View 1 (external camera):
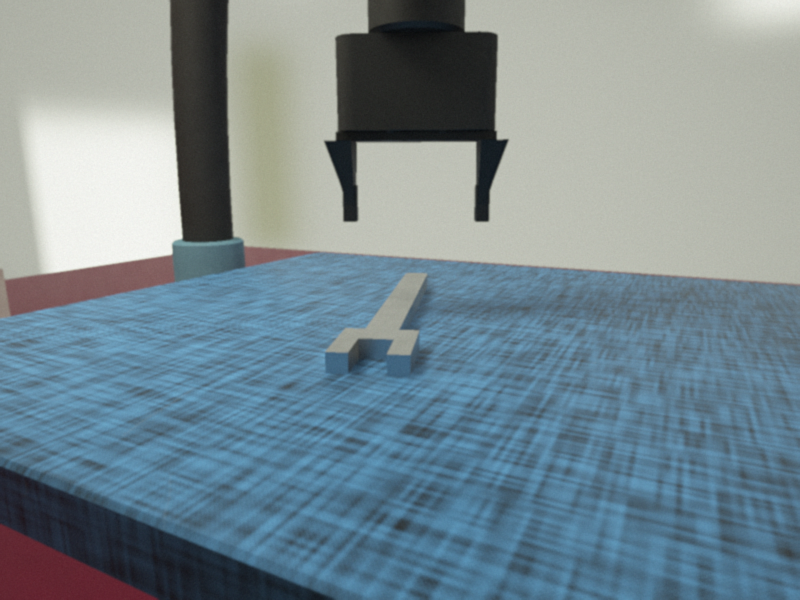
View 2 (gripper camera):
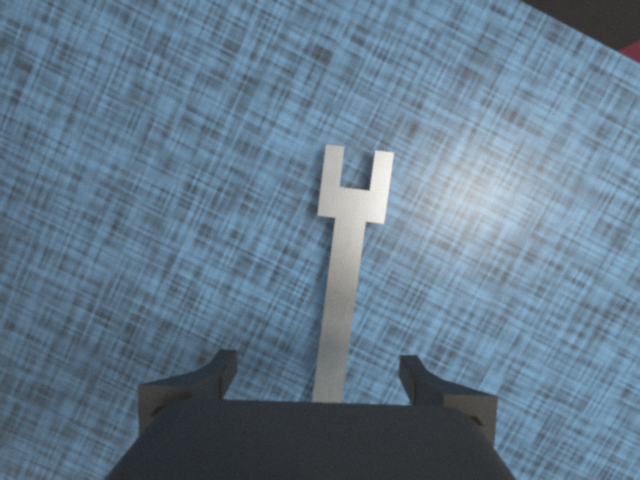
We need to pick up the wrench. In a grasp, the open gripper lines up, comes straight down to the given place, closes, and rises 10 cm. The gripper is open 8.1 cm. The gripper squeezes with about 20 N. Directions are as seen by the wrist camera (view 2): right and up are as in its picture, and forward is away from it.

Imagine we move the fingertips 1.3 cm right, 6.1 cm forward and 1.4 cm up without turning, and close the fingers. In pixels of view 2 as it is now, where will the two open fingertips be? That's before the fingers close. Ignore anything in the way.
[279, 307] and [396, 311]

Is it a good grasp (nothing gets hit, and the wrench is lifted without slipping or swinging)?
Yes.

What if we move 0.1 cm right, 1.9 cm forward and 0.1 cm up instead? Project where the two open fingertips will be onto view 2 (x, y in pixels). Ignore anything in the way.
[247, 347] and [391, 352]

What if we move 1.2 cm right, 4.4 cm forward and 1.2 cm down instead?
[273, 354] and [399, 358]

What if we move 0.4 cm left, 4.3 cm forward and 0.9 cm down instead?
[249, 350] and [376, 354]

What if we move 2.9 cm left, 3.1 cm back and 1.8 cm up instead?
[145, 347] and [346, 354]
